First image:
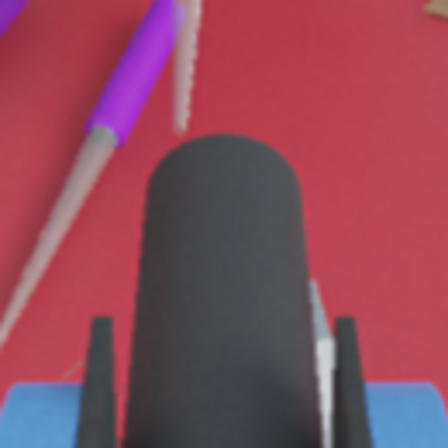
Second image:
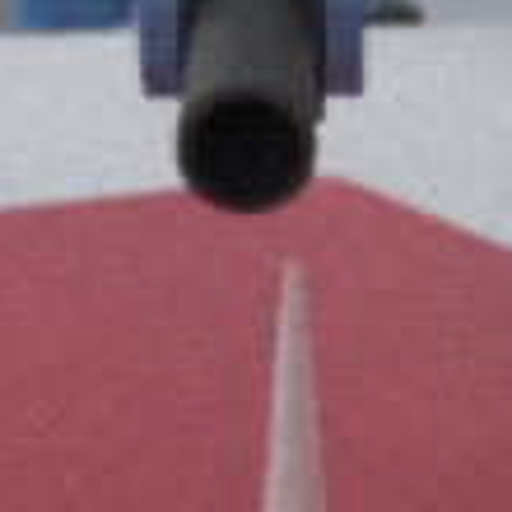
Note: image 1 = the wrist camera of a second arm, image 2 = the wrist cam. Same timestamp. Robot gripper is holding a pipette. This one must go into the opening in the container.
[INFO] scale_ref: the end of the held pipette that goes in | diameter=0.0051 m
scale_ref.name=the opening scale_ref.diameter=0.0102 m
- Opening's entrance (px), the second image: [245, 151]
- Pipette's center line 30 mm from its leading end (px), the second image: [294, 466]
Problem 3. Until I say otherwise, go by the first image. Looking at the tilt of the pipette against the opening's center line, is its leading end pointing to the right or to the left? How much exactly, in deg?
0°
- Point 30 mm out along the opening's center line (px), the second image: [236, 305]
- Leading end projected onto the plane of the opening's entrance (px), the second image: [292, 189]
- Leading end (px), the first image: [180, 130]
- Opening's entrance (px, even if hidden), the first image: [223, 197]
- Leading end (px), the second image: [292, 265]
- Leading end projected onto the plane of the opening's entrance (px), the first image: [174, 235]
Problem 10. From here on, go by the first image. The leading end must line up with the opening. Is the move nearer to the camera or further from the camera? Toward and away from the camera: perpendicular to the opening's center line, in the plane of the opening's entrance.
Nearer
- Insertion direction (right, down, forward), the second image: [-0.01, -0.36, 0.93]
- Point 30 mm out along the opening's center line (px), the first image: [223, 23]
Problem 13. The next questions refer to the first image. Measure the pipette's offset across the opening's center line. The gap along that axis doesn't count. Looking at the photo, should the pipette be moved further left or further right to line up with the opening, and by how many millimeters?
Further right, 4 mm
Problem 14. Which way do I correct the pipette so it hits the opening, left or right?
right
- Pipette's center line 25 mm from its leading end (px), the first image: [186, 8]
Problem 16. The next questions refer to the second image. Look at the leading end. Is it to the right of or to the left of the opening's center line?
Right
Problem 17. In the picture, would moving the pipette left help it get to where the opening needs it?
Yes
